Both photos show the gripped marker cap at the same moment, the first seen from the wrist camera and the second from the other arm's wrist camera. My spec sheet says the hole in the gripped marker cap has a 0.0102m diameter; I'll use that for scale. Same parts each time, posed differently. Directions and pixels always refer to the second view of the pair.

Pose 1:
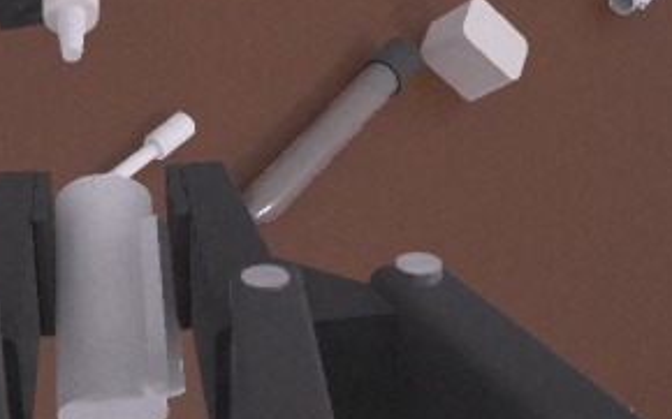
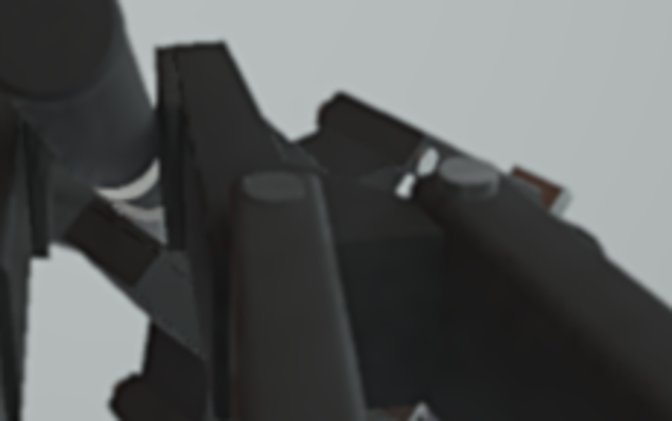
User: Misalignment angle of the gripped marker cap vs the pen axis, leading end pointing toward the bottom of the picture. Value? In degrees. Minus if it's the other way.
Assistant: 0

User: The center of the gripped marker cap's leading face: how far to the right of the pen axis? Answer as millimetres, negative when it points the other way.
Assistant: 0.4
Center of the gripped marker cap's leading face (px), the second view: [148, 173]

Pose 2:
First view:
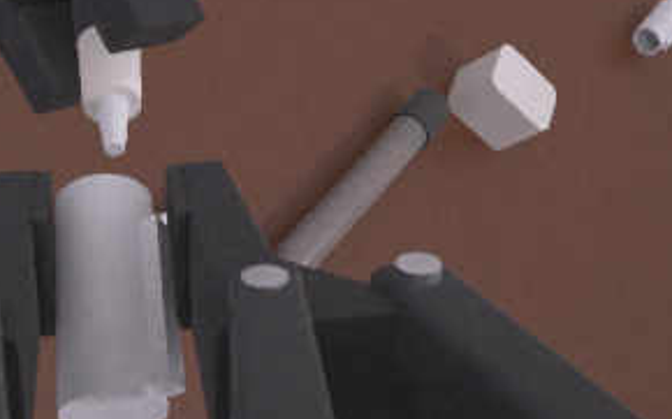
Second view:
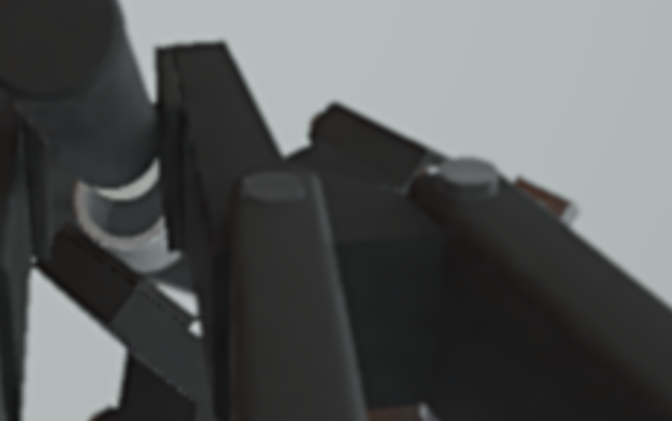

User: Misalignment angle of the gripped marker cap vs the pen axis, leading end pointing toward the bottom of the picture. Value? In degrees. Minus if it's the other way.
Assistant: 0

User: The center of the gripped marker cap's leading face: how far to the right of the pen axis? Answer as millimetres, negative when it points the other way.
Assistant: -1.2
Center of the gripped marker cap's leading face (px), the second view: [125, 197]

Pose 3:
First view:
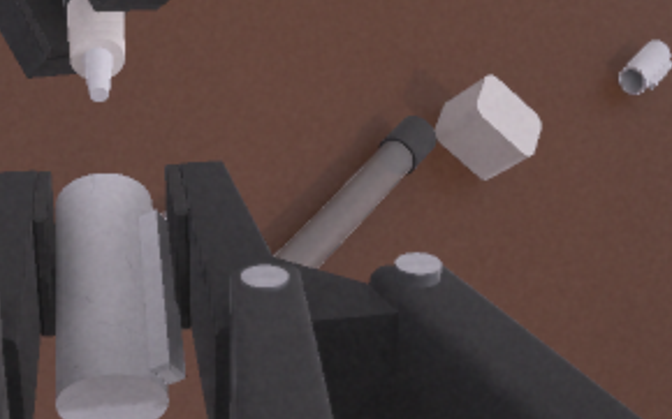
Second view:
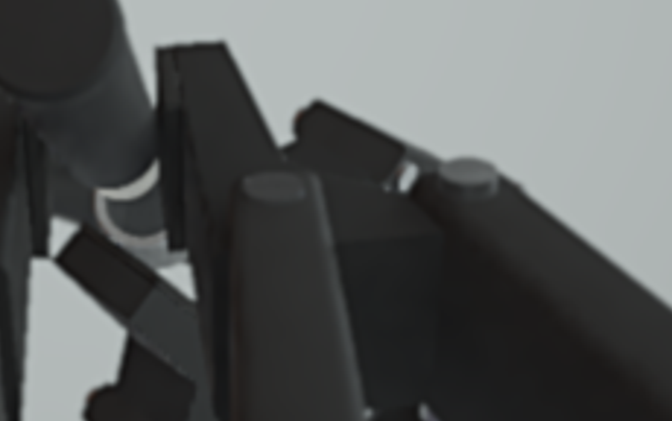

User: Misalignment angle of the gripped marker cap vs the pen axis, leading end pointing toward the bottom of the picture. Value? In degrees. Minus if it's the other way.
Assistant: 0

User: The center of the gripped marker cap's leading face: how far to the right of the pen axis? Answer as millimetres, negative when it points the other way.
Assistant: -0.3
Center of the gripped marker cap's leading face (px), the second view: [142, 200]
